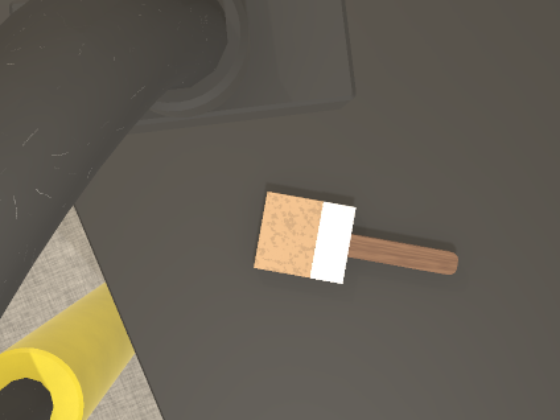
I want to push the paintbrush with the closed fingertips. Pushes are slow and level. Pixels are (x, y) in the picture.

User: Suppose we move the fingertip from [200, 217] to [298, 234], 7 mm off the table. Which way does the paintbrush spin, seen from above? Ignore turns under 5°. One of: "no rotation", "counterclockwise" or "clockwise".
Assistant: no rotation

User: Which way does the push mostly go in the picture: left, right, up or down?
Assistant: right
